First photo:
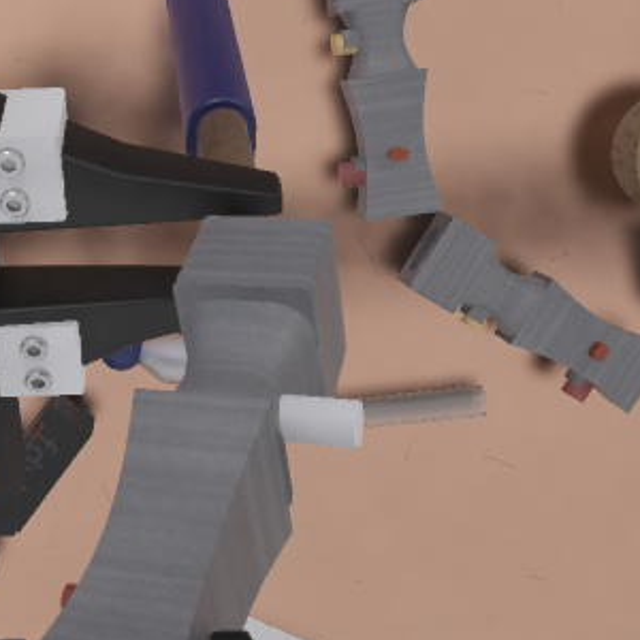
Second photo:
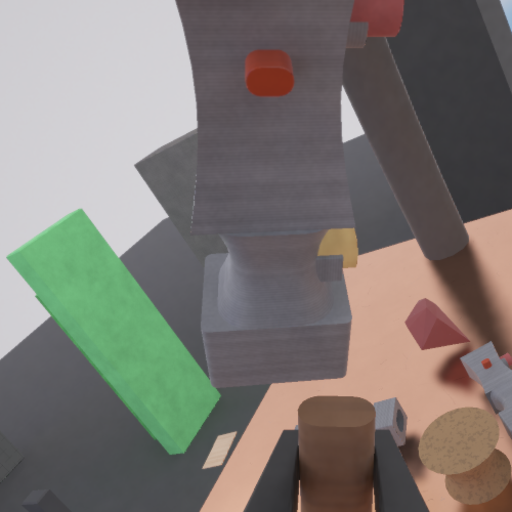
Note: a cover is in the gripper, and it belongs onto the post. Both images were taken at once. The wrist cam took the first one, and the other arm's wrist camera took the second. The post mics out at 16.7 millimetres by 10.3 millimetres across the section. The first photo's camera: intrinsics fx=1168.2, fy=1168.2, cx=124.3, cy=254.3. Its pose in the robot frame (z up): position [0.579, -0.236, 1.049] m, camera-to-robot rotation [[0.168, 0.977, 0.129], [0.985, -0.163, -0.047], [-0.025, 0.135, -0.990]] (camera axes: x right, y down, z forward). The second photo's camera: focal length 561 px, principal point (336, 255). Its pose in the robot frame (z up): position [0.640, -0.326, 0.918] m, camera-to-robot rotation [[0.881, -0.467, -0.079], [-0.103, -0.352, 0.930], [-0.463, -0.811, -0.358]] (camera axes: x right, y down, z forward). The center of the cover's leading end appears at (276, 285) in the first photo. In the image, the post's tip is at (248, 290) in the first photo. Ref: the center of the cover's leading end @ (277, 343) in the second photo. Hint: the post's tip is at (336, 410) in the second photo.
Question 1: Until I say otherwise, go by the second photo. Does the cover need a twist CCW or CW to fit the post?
It needs a 10° twist CW.
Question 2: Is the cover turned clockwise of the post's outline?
No.
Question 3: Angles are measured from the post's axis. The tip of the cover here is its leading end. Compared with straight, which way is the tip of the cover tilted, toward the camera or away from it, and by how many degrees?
Away from the camera, 20°
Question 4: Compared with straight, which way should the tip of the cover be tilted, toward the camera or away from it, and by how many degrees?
Toward the camera, 20°
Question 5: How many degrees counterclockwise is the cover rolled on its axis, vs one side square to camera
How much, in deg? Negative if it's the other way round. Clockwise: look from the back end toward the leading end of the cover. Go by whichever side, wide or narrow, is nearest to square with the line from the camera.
1
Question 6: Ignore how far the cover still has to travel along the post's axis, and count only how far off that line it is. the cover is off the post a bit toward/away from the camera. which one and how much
away, 3.4 mm
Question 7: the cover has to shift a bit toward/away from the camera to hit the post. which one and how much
toward, 3.4 mm
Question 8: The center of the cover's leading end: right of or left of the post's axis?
left
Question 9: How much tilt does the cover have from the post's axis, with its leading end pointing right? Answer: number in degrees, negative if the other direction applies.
-1
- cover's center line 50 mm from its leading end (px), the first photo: (191, 532)
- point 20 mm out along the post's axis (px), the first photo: (262, 366)
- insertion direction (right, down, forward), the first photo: [-0.02, -0.58, 0.82]
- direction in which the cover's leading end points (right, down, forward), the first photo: [0.31, -0.60, 0.74]
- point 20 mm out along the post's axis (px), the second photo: (336, 329)
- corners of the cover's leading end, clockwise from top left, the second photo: (213, 311), (334, 303), (347, 378), (210, 389)
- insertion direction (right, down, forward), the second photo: [0.00, 0.92, 0.39]
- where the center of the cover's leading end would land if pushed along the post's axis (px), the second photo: (280, 402)
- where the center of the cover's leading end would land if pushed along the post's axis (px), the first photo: (264, 231)
